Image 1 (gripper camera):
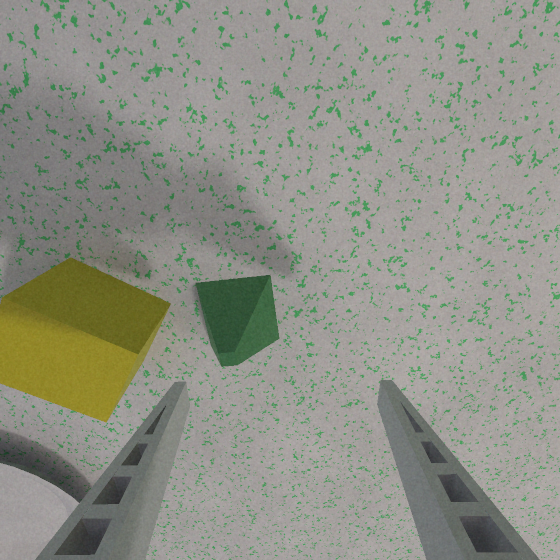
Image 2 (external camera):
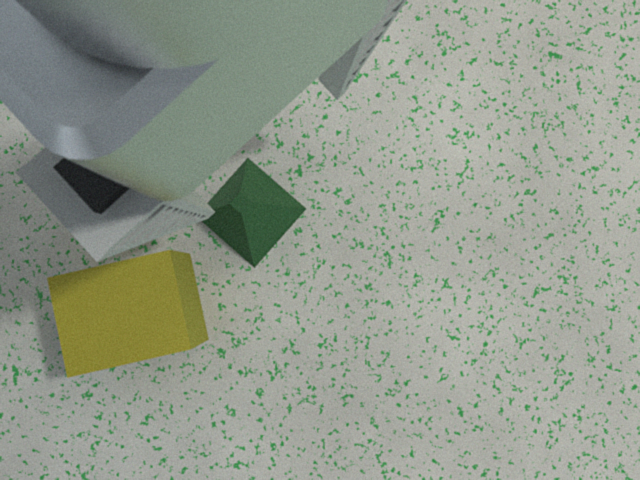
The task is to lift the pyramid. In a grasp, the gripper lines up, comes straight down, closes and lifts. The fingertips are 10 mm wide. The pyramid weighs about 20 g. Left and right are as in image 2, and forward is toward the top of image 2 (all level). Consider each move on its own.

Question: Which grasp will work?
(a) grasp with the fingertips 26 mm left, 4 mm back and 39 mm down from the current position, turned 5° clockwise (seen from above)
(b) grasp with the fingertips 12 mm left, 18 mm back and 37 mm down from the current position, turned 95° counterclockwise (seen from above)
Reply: (b)

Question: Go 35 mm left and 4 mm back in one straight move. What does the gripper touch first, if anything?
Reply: Nothing
